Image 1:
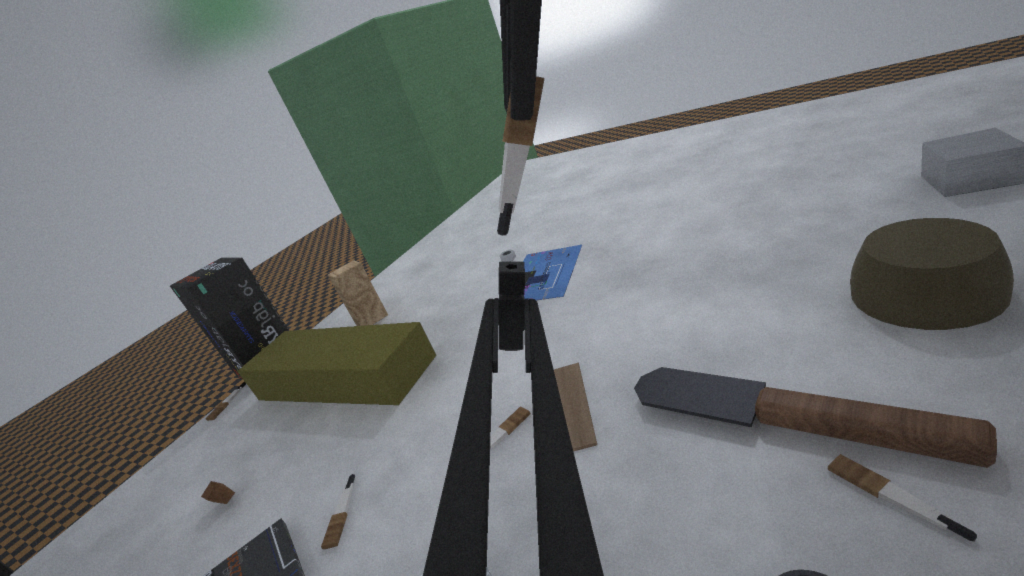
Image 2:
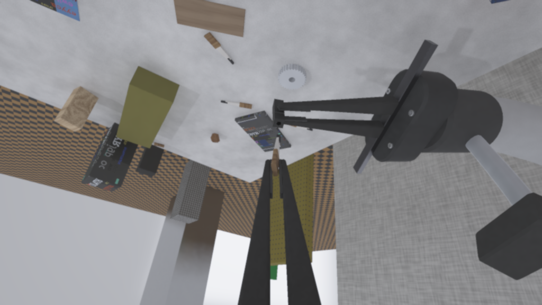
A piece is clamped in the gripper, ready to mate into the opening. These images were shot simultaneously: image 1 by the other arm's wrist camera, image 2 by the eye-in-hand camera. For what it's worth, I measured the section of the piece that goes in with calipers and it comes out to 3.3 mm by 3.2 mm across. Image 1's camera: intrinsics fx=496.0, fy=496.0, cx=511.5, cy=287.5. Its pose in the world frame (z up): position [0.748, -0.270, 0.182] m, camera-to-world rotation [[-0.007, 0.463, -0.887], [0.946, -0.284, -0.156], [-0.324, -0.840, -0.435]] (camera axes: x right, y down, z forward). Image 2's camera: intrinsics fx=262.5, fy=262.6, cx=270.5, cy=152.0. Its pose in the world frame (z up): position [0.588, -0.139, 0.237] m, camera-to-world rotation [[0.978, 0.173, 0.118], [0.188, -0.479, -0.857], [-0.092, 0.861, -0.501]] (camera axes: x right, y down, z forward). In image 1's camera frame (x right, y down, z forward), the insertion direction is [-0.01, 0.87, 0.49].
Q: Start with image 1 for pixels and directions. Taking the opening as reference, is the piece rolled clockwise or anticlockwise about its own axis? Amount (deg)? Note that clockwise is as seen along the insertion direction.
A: Hard to tell from this view: somewhere between 5 deg anticlockwise and 46 deg anticlockwise. I'd look again from closer, or from another side.
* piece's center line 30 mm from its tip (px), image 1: (520, 127)
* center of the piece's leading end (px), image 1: (502, 234)
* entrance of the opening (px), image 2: (278, 123)
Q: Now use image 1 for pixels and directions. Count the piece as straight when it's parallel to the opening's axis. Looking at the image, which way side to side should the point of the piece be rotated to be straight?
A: Right
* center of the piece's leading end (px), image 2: (278, 135)
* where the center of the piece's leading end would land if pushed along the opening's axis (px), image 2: (278, 126)
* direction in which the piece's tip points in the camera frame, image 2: [0.08, -0.51, 0.86]
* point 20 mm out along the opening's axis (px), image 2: (279, 140)
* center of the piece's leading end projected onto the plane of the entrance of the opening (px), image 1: (502, 266)
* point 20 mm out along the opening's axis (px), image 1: (512, 203)
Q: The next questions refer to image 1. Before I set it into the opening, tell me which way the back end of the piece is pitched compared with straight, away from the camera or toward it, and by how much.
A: Away from the camera by 7°
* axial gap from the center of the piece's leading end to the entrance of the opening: 10.5 mm
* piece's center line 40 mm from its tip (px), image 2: (274, 167)
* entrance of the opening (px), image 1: (511, 266)
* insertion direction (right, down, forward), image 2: [0.00, -0.66, 0.75]
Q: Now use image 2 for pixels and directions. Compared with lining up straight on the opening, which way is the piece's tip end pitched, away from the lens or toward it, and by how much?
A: Away from the lens, 11°
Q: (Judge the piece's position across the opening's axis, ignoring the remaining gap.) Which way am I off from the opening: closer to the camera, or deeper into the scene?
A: Deeper into the scene.
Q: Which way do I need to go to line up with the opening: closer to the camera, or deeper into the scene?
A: Closer to the camera.
